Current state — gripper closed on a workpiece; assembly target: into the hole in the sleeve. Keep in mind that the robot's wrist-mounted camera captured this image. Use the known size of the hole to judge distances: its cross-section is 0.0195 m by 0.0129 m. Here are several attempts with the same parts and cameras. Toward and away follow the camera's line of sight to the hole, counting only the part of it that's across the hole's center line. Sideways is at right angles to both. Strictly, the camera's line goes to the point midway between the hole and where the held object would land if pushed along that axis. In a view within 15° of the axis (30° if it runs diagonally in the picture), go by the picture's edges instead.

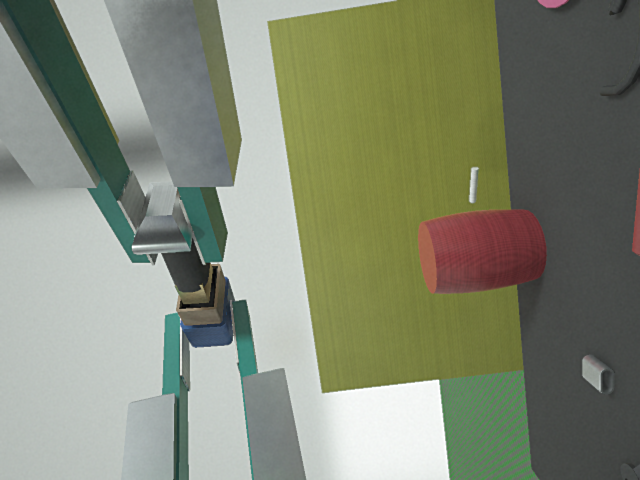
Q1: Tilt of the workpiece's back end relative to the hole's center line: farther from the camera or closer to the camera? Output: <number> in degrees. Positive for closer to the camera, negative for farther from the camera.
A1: 0
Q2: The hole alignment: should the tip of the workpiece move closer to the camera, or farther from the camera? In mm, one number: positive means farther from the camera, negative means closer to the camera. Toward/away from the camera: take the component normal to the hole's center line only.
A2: 0.2
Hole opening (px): (199, 286)
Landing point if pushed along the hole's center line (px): (199, 287)

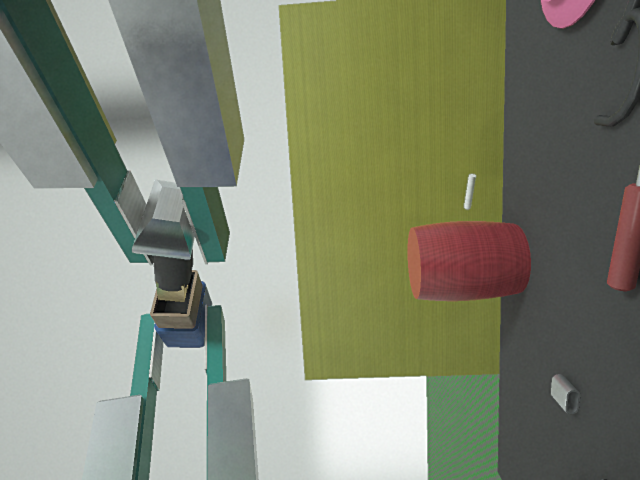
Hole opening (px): (174, 292)
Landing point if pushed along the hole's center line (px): (179, 292)

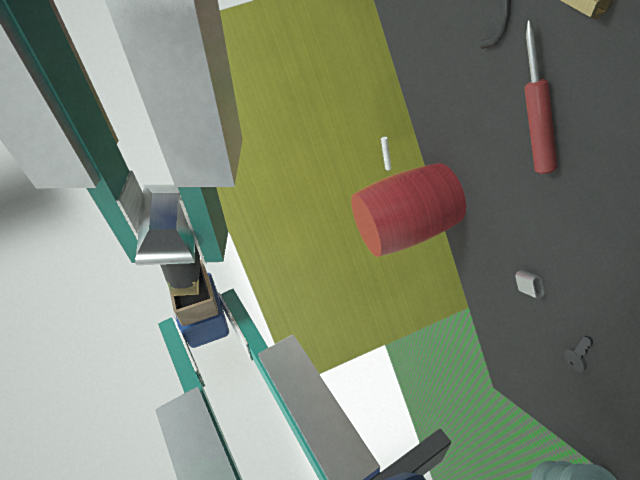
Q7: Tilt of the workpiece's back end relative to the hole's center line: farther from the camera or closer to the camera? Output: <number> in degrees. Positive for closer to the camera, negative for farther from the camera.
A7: 12
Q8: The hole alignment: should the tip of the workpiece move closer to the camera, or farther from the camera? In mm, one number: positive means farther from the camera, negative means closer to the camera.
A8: -2.4
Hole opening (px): (188, 284)
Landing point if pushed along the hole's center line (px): (188, 280)

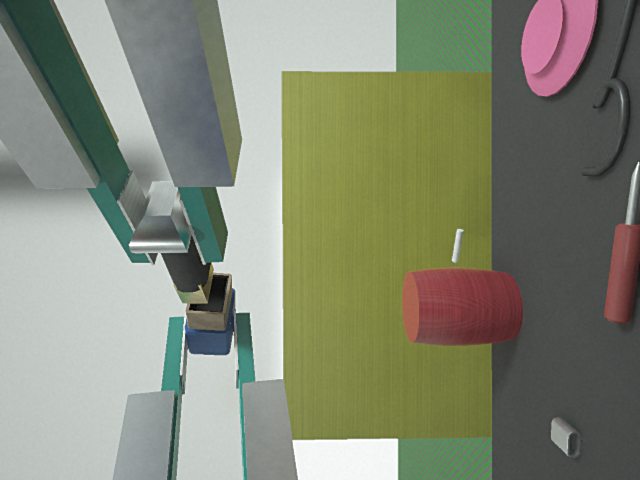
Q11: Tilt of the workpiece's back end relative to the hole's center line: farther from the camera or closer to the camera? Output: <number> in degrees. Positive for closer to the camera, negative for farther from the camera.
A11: 5
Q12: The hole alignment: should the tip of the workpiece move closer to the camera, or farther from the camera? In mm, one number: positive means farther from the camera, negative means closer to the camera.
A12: 2.0
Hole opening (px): (209, 292)
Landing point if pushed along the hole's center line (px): (200, 297)
